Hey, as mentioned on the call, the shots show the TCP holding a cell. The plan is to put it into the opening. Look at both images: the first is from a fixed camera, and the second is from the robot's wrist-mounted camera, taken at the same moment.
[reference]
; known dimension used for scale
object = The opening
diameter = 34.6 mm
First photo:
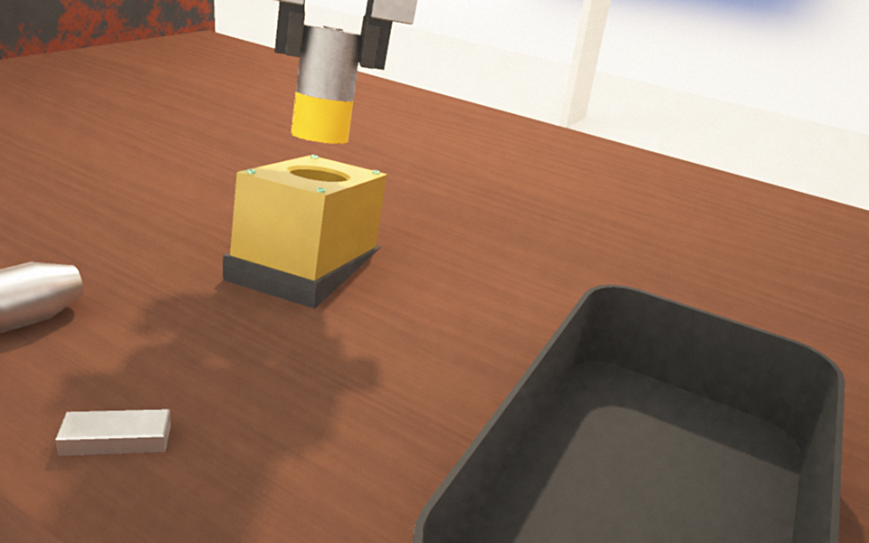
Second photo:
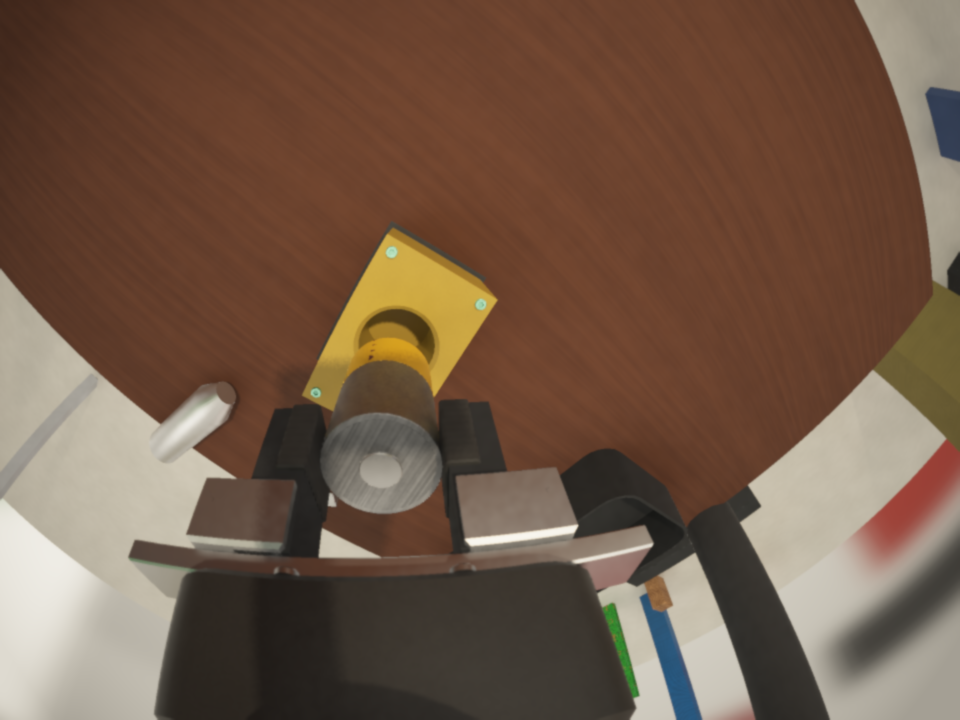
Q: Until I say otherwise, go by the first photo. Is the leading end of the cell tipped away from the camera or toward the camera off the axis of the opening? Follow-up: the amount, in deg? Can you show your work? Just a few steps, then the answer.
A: If it were straight, the cell would be seen about 80° from end-on
It's seen about 81° from end-on
Its rear end leans 81 - 80 = 1° away from the camera, so its leading end points toward the camera
=> Toward, 1 degree

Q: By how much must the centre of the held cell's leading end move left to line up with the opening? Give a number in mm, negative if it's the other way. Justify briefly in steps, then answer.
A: Leading end at (319, 137), opening at (318, 173)
Gap along the axis ≈ 22.0 mm
Pushed straight in, it lands at (315, 174)
Its miss has a component of 3.5 px left
Scale that way ≈ 1.7 px/mm
Offset = 3.5 / 1.7 = 2.1 mm
=> -2.1

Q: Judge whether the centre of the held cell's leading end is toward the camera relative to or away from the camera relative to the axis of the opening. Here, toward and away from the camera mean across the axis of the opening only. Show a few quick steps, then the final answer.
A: The first photo: leading end at (319, 137), opening at (318, 173)
The second photo: leading end at (389, 377), opening at (396, 347)
Let g be the gap along the axis, d the offset away from the first photo's camera, and s the offset to the right in the first photo
s ≈ -2.0 mm
In the first photo it looks 20.5 mm out along the axis: 0.98 g + 0.22 d = 20.5
In the second photo it looks 11.8 mm out along the axis: 0.34 g - 0.94 d - 0.05 s = 11.8
Solving: g = 21.9 mm, d = -4.5 mm
=> Toward

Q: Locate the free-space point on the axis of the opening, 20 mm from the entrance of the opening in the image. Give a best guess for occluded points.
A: (322, 140)

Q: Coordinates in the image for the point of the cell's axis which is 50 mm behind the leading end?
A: (330, 49)

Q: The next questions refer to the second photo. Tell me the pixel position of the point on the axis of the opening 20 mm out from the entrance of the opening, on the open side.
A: (394, 365)

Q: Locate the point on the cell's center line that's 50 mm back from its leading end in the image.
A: (382, 446)

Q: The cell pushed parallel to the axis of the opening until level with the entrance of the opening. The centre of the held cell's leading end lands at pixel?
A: (391, 356)
